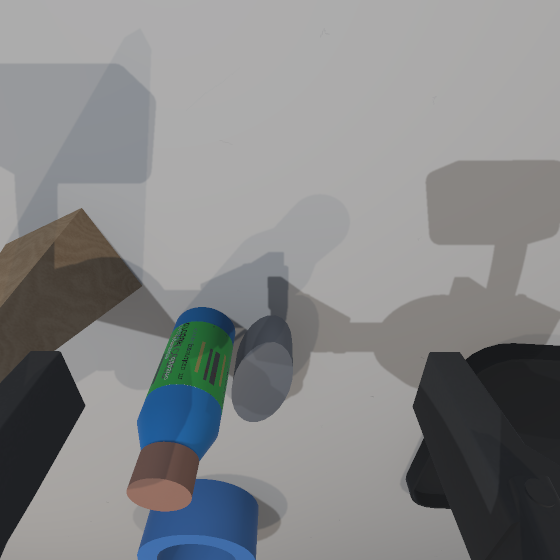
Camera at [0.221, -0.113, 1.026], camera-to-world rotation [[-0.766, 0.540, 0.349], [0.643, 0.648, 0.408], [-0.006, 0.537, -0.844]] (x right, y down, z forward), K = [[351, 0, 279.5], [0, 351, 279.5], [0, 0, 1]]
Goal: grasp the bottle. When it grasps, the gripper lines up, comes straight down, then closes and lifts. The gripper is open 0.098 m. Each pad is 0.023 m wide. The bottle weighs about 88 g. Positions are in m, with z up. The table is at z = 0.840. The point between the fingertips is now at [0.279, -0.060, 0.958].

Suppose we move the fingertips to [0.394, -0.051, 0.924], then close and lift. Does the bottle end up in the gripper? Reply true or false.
false

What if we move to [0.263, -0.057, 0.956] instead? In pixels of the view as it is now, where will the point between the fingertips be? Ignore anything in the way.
[298, 355]

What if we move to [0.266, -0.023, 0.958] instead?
[358, 425]
